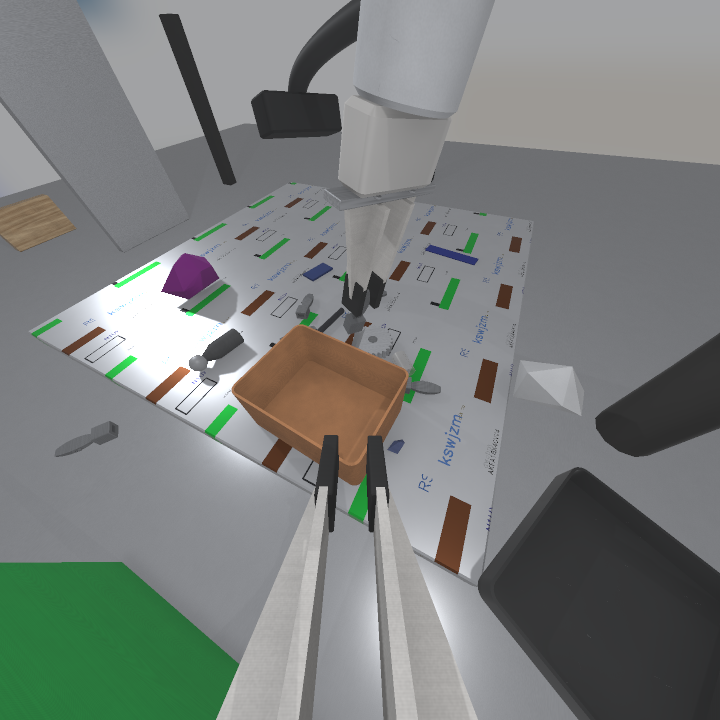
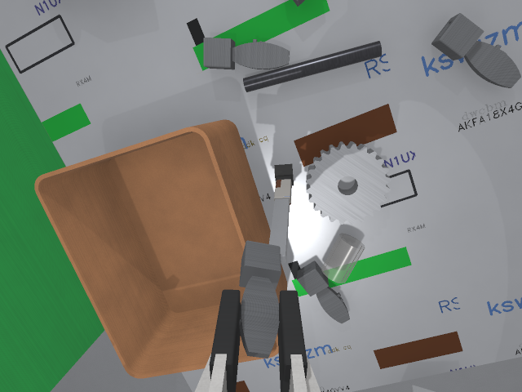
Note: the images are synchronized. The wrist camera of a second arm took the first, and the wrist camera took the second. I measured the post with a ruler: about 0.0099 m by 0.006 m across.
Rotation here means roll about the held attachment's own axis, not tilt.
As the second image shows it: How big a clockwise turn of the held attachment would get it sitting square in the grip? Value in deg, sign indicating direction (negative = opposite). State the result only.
-12
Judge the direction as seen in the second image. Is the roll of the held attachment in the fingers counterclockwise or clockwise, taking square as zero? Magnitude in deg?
12 deg clockwise
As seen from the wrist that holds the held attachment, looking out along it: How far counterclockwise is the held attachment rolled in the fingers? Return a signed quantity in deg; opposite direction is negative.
-12
